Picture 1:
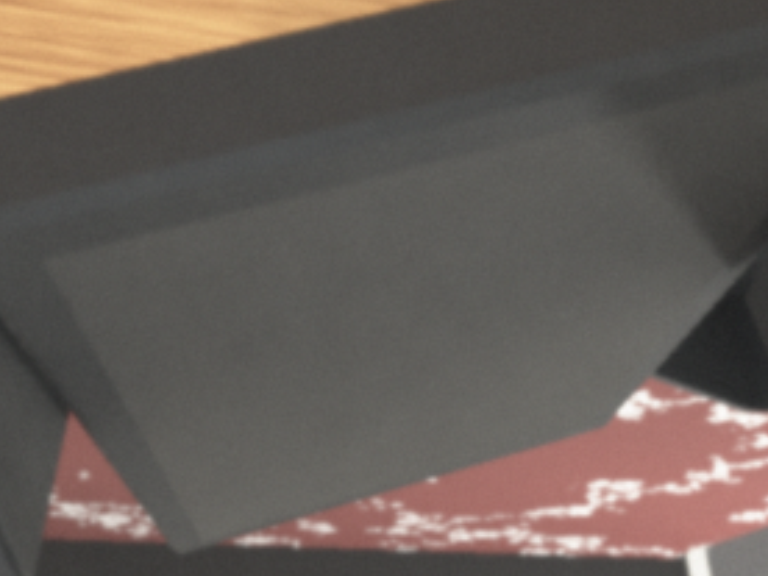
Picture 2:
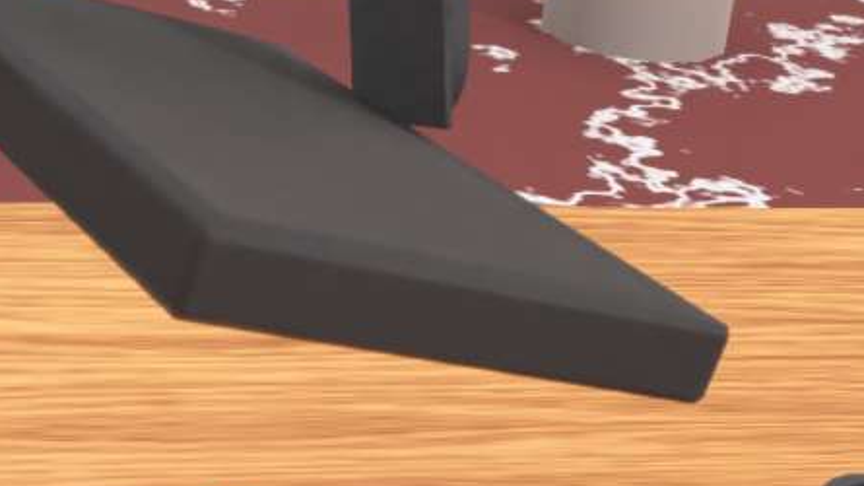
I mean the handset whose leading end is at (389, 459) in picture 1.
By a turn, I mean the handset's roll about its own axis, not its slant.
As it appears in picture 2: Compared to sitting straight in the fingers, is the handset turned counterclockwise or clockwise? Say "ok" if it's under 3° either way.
clockwise
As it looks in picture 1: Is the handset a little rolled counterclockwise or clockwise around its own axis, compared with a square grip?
counterclockwise
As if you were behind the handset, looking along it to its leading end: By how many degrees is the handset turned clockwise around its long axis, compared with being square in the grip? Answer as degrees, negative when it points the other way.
-16.2
